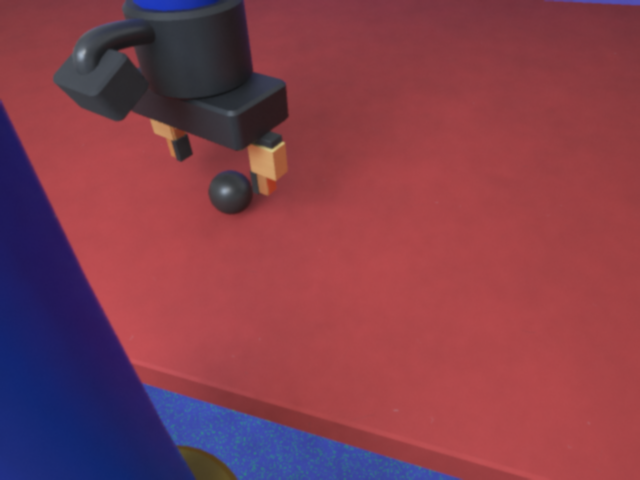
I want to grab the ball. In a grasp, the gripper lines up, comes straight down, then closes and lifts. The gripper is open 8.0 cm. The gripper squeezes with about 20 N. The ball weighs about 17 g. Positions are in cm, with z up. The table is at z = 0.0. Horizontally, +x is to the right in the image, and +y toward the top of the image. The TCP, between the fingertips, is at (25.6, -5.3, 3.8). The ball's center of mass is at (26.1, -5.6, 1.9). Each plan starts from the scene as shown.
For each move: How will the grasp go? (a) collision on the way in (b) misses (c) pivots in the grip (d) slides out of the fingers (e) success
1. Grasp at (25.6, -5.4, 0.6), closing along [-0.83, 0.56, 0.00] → e
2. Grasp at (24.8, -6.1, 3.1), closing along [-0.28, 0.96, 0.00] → d
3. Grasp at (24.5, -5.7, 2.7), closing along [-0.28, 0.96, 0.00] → d
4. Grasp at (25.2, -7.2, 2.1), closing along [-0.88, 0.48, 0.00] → d
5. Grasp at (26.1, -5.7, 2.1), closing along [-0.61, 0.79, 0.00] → e
